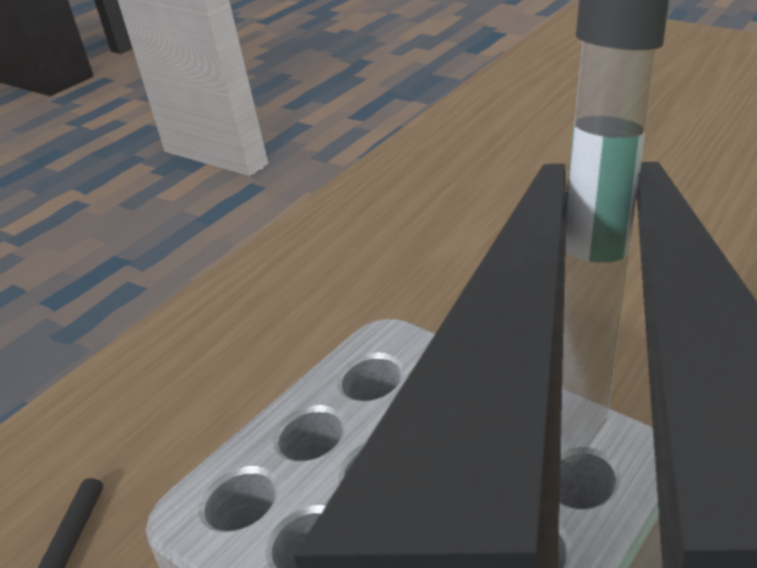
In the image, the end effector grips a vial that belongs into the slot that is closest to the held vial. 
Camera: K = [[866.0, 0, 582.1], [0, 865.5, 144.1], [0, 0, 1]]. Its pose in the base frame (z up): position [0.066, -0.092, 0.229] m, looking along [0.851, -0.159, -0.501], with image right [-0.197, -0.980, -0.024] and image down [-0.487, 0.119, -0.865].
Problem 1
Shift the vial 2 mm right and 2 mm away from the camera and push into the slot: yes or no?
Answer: No. Tilt the vial's tail end 7° left and 11° toward the camera, pivoting on its bottom. Then make that move, and slide it straight in.
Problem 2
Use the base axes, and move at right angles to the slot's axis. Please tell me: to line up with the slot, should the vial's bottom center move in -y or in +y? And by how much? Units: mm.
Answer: -y, 3 mm
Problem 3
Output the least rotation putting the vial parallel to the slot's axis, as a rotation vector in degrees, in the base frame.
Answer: [-9, -10, 0]
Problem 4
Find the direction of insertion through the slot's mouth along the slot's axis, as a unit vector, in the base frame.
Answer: [0.00, 0.00, -1.00]
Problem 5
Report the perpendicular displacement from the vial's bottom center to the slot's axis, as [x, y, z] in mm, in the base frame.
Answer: [1.6, -2.8, 0.0]
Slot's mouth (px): [582, 477]
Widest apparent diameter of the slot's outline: 67 px
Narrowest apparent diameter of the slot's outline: 55 px
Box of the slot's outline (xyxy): [549, 450, 615, 505]
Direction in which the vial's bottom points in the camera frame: [-0.10, 0.94, 0.32]
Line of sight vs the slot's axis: 39°
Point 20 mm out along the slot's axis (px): [580, 419]
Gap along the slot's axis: 9 mm
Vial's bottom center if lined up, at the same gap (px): [581, 450]
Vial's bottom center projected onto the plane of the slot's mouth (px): [572, 484]
